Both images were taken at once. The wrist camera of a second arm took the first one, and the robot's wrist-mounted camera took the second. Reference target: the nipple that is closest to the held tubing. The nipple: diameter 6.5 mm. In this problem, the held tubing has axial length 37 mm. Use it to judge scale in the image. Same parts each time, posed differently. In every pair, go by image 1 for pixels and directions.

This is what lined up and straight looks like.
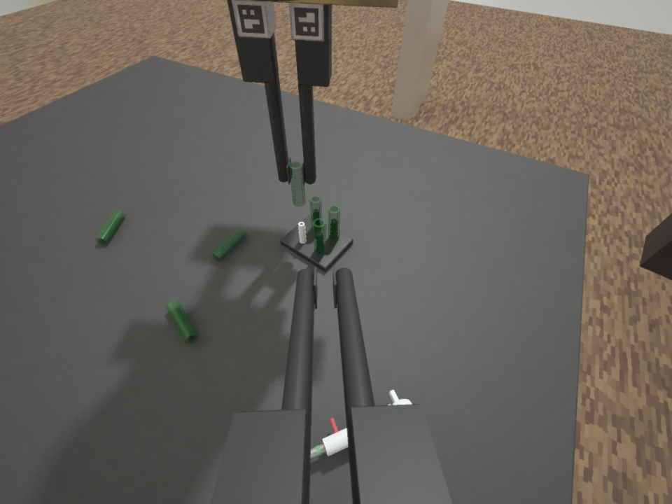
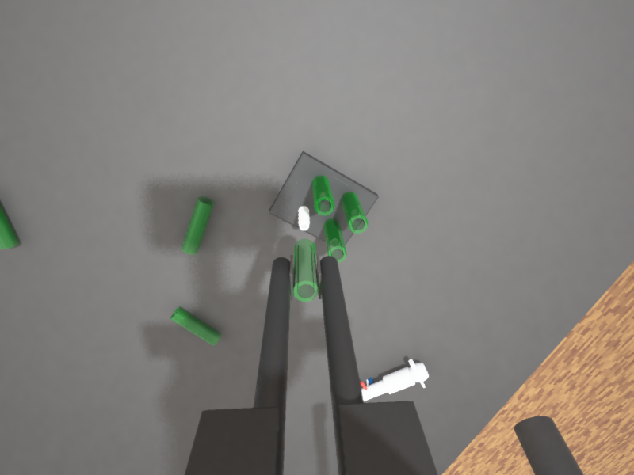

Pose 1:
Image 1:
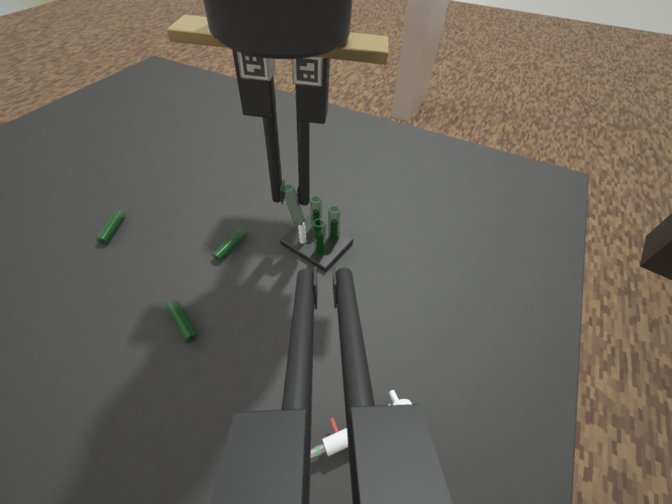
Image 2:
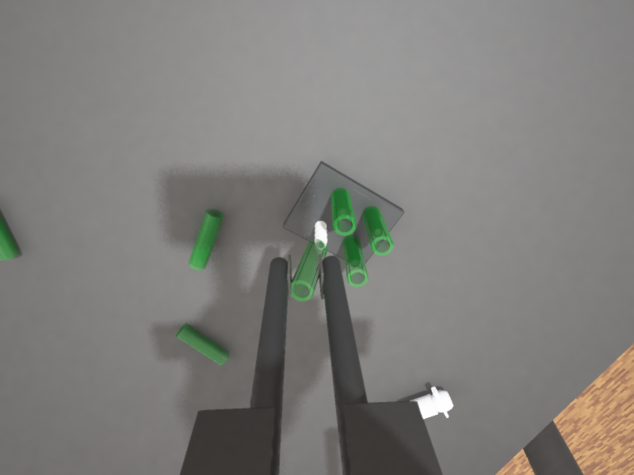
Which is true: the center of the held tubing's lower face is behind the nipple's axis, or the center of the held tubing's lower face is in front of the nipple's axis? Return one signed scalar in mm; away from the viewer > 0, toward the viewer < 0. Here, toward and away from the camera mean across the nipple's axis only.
0.6

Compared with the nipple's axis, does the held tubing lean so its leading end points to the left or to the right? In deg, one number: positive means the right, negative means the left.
10

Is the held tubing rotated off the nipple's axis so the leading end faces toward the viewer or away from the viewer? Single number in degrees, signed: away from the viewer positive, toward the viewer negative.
-2

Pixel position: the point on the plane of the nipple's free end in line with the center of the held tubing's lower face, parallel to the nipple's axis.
[299, 223]

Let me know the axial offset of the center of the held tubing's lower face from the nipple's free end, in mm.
3.2
